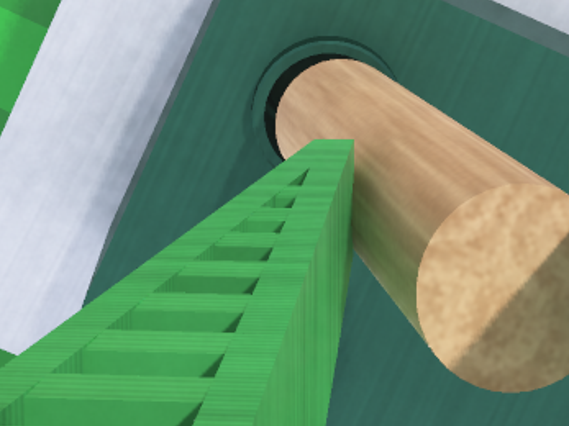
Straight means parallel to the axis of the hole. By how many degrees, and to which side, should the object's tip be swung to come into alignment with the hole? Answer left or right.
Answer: 8 degrees, right
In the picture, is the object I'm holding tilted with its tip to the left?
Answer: Yes
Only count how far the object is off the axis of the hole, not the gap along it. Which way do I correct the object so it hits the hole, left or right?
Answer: left
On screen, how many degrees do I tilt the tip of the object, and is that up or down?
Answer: 3°, up
